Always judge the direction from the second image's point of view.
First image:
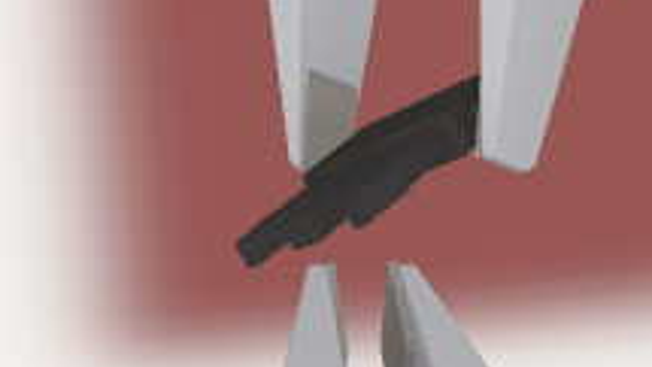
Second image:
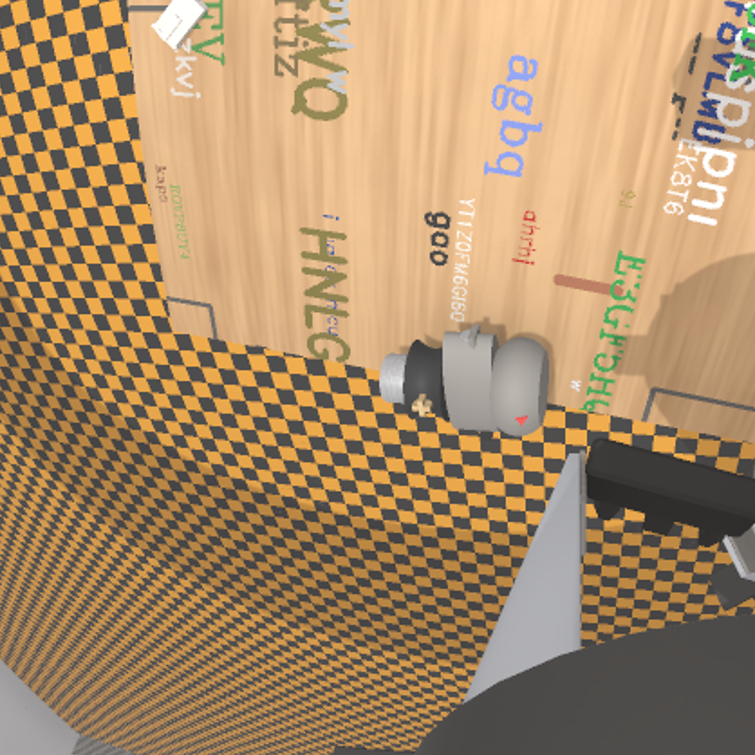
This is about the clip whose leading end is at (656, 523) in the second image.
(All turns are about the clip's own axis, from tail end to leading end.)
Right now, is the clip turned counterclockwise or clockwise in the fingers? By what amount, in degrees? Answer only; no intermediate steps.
16° clockwise

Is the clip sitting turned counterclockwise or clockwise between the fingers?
Clockwise

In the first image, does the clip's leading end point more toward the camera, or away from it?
Toward
